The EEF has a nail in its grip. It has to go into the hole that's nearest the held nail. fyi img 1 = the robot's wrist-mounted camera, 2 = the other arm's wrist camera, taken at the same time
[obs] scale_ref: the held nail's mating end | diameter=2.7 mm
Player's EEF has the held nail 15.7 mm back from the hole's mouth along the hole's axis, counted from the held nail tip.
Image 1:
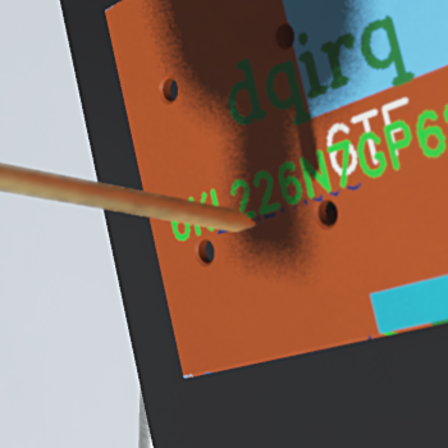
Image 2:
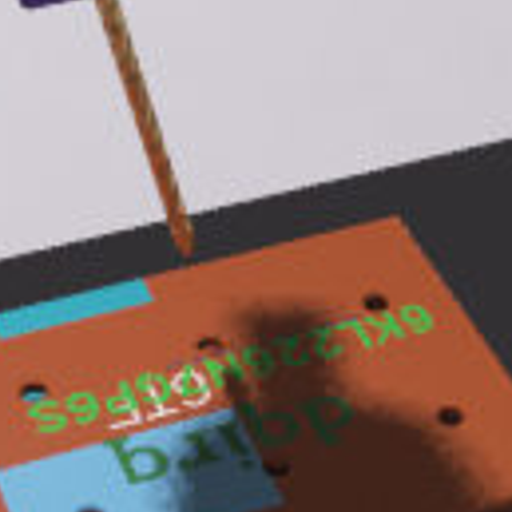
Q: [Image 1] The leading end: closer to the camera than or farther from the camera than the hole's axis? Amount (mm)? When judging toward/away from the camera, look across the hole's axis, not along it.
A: 2.2 mm closer
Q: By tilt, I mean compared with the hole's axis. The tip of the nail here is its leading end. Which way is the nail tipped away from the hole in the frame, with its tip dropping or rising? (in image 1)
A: dropping
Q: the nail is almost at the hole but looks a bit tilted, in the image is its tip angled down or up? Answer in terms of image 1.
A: its tip is angled down.
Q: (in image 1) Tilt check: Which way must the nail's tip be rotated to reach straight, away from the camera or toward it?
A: The tip must be rotated 12° toward the camera.
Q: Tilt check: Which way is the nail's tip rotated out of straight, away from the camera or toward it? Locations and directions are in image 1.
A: The tip is rotated 12° away from the camera.
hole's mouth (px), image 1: x=325, y=213
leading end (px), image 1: x=254, y=224
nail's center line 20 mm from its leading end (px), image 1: x=155, y=205
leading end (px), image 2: x=190, y=257
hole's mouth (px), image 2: x=209, y=345
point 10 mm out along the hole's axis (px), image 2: x=208, y=289
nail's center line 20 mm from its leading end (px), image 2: x=158, y=159
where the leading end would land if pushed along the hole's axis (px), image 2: x=193, y=346
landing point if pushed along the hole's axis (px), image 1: x=338, y=213
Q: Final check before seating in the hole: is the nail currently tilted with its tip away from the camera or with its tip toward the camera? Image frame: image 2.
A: It is tilted with its tip 12° away from the camera.
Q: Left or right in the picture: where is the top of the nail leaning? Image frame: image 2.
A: Left
